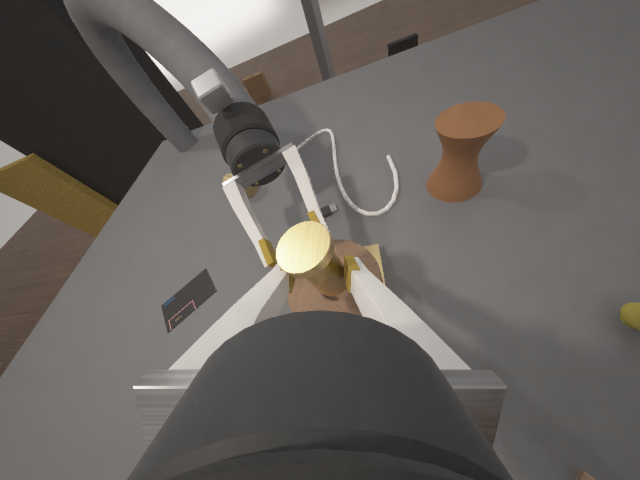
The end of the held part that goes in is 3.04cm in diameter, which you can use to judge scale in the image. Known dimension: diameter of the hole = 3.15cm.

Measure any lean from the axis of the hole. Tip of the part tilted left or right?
Right
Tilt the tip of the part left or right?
Left
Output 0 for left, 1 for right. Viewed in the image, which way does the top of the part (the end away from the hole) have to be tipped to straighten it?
1
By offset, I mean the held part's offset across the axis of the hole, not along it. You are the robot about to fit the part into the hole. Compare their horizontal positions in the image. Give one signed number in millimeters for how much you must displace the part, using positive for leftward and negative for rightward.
+5.3 mm
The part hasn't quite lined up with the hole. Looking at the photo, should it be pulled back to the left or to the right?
It should be pulled back to the left.
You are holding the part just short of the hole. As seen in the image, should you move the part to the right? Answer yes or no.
No
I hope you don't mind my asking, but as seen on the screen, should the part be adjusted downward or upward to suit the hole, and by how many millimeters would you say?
Upward, 6.4 mm
